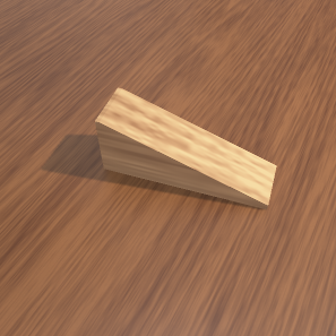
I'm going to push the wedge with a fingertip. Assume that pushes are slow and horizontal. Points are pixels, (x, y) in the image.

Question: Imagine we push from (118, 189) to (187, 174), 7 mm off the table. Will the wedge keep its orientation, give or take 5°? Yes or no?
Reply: No

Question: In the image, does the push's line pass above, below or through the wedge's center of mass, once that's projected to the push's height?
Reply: Below it

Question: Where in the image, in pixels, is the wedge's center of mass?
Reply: (168, 149)

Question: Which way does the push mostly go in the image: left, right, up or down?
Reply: right
